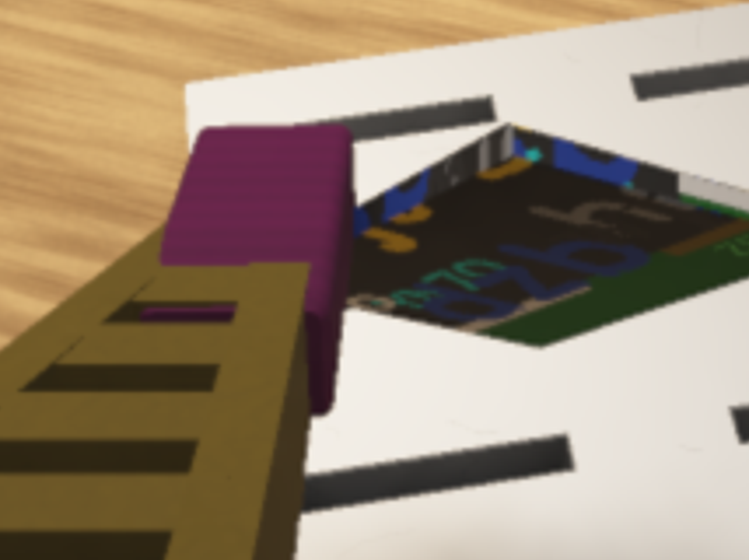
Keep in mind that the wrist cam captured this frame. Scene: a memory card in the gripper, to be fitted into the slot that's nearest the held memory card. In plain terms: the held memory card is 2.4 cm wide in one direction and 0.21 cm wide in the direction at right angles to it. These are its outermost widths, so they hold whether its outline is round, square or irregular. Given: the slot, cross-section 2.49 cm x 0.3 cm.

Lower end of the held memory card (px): (403, 306)
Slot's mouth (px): (435, 473)
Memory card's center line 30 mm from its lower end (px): (661, 197)
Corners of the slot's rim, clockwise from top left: (297, 478), (566, 435), (573, 468), (300, 512)
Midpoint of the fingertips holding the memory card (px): (581, 170)
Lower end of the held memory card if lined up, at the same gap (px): (425, 310)
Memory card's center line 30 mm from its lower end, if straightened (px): (385, 80)
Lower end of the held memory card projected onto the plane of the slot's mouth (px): (417, 470)

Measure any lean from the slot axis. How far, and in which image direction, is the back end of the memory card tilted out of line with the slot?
31° to the right

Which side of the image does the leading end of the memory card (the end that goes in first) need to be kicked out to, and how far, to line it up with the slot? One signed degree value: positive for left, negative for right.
-31°

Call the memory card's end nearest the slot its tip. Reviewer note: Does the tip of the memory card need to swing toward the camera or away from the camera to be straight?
The tip needs to swing 14° toward the camera.

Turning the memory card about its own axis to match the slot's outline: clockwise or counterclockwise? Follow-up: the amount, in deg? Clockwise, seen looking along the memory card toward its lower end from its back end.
Counterclockwise, 9°

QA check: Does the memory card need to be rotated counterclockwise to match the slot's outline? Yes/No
Yes
